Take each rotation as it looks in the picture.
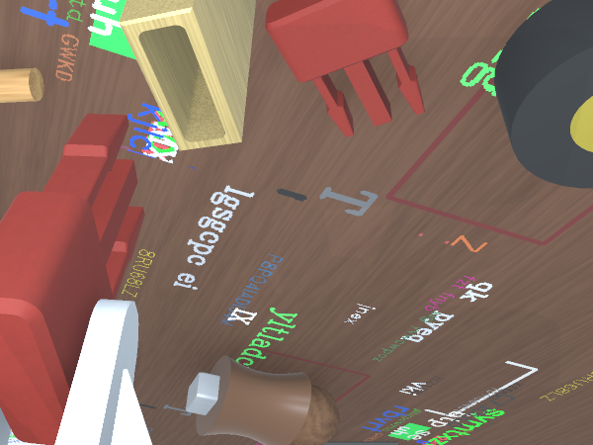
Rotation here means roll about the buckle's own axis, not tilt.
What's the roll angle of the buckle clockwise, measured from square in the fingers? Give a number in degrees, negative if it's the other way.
-4
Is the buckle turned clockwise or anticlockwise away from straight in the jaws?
Anticlockwise
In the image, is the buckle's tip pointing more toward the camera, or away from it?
Away
